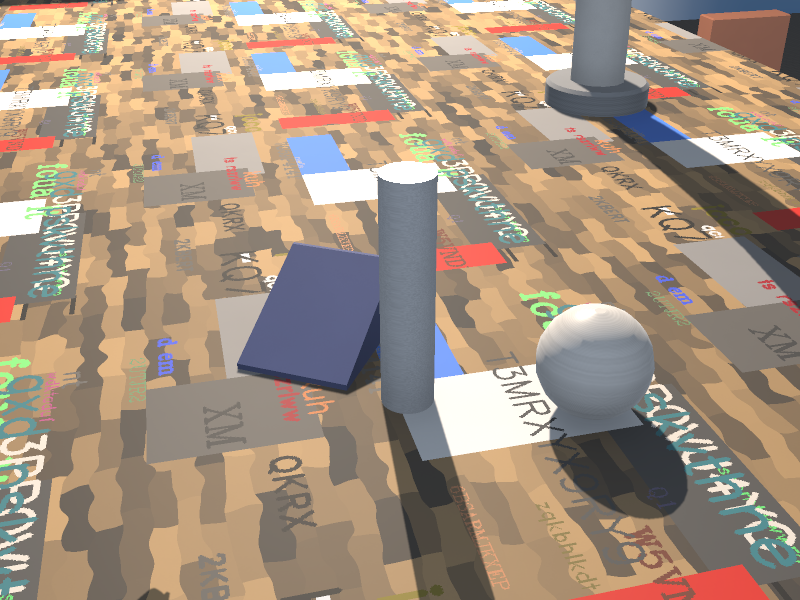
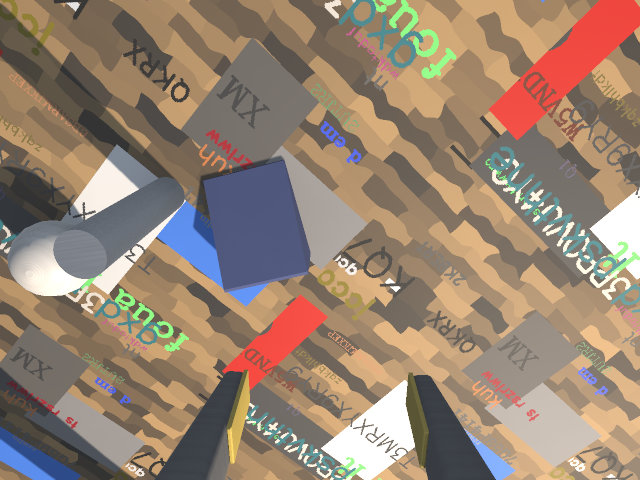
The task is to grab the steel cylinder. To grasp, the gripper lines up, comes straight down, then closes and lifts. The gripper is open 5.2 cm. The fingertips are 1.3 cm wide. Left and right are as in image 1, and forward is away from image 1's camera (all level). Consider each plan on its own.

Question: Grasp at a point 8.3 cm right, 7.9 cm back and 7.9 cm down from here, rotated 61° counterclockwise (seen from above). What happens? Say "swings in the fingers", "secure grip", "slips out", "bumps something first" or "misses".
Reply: secure grip

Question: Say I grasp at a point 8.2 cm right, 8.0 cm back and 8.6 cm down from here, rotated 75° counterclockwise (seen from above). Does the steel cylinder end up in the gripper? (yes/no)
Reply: yes

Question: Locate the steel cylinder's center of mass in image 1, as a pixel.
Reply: (407, 292)

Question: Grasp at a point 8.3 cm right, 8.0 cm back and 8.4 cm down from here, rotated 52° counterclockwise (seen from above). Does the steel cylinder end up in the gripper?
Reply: Yes

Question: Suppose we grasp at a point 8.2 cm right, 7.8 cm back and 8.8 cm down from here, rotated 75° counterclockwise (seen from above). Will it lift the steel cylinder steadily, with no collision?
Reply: Yes

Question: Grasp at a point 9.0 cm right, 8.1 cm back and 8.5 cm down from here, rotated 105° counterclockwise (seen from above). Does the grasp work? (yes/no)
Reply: yes

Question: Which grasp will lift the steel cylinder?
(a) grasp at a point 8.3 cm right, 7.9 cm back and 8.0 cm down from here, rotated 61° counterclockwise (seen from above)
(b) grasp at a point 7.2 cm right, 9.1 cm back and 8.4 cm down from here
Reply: (a)
